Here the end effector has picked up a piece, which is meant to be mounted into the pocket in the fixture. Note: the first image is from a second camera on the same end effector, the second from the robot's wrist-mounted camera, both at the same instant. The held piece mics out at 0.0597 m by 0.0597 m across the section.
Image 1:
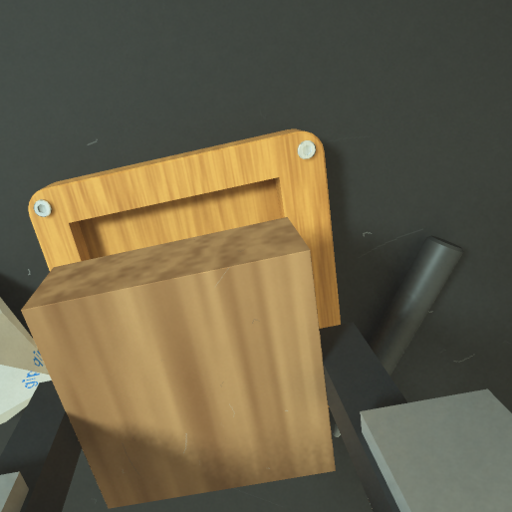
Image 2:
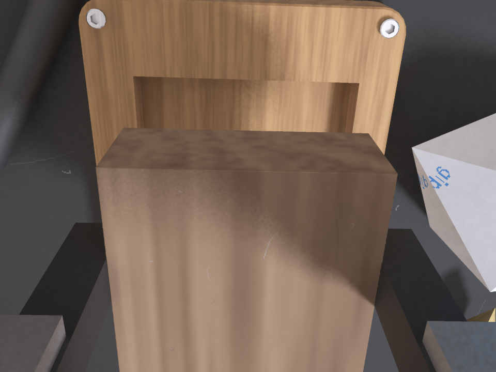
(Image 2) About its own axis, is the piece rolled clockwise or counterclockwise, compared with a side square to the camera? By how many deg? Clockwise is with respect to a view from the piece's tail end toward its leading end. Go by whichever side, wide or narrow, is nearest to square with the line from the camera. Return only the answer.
2 deg clockwise
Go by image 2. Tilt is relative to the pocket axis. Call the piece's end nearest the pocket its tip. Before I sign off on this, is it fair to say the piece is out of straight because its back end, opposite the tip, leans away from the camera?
No
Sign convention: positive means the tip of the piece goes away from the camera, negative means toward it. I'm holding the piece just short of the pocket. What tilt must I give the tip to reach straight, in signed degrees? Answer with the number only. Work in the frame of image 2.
-2
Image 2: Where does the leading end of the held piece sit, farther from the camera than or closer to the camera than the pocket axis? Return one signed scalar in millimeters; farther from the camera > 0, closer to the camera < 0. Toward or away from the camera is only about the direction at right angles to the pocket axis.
0
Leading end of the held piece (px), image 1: (194, 343)
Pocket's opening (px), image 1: (194, 298)
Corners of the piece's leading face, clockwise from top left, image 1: (53, 267), (287, 216), (312, 408), (121, 443)
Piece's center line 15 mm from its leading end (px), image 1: (194, 374)
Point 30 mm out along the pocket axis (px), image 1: (194, 339)
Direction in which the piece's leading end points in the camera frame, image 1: [-0.01, -0.45, 0.89]
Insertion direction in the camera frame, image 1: [0.00, -0.42, 0.91]
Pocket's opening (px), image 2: (243, 180)
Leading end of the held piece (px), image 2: (243, 235)
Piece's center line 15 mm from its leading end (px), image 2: (243, 267)
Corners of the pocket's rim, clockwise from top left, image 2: (133, 76), (359, 83), (333, 265), (147, 261)
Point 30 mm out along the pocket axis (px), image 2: (243, 229)
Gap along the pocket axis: 33 mm
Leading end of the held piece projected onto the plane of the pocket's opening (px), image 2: (243, 180)
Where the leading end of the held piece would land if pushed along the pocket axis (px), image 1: (194, 298)
